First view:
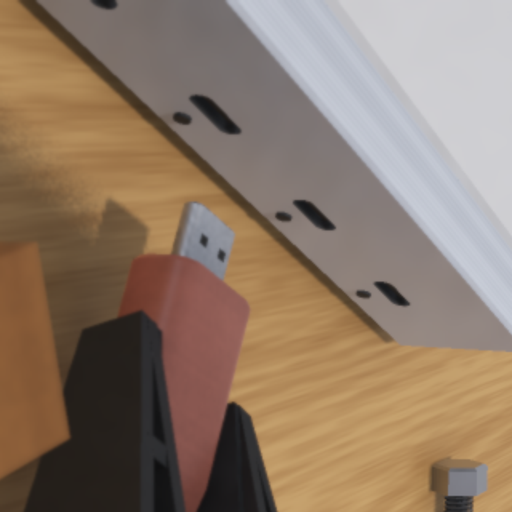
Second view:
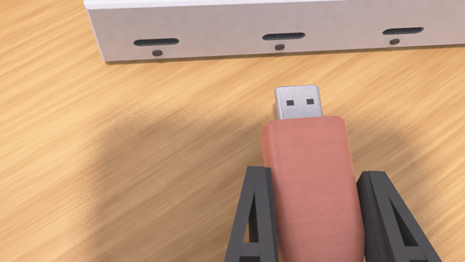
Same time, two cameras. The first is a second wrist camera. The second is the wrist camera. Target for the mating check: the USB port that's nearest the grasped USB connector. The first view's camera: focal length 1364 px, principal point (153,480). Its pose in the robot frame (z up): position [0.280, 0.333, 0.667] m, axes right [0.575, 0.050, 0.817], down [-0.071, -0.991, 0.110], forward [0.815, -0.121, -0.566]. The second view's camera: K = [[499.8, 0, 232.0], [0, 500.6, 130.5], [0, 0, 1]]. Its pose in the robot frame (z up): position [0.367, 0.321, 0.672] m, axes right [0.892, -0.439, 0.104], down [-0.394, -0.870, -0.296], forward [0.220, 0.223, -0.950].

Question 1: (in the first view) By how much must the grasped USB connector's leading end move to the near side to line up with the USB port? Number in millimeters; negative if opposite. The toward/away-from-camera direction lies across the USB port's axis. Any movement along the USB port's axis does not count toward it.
-1.3

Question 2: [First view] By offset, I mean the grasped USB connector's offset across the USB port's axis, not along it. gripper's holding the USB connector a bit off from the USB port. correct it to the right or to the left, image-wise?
to the left

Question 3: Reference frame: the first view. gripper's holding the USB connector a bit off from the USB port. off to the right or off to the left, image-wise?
to the right

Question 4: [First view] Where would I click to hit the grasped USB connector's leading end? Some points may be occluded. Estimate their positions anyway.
(210,218)

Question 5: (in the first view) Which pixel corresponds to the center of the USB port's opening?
(215,115)

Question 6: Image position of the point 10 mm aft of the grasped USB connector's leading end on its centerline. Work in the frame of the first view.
(186,308)

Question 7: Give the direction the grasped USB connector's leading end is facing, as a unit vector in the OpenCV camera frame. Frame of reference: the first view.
[0.25, -0.95, 0.17]

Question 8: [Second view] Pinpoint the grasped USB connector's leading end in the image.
(296,87)

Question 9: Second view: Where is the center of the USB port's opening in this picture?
(283,36)

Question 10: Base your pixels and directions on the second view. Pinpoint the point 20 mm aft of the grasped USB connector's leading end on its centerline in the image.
(312,196)

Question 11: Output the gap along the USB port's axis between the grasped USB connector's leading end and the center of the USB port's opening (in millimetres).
11.6

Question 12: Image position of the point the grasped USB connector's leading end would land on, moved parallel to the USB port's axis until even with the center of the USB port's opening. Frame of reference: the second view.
(287,30)

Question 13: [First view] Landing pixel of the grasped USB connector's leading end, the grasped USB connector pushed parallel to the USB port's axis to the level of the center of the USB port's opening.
(236,115)
